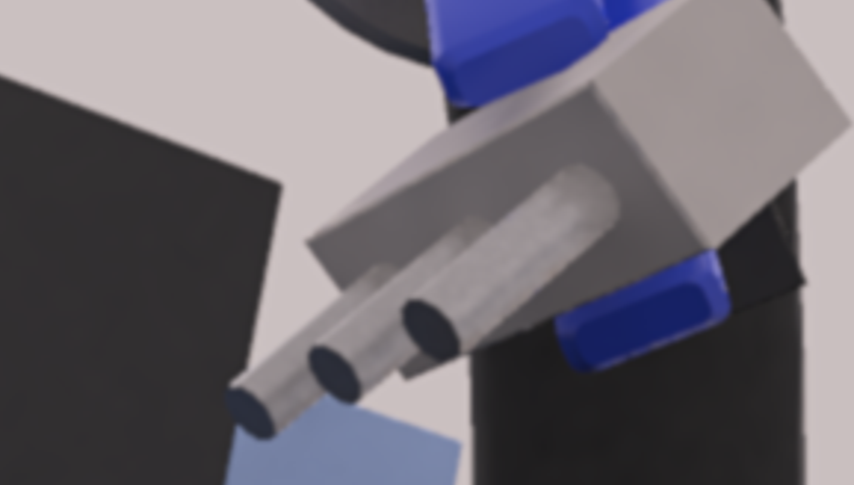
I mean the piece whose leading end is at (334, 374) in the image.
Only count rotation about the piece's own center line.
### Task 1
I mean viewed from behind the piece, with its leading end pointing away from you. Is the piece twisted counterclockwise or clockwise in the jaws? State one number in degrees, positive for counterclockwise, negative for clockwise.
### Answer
-16
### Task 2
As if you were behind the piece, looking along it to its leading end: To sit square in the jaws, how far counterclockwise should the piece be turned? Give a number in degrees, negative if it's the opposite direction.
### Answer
16
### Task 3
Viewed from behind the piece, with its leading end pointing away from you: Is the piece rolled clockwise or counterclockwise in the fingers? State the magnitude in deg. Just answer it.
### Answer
16° clockwise
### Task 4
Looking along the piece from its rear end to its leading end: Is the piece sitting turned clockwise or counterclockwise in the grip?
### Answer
Clockwise
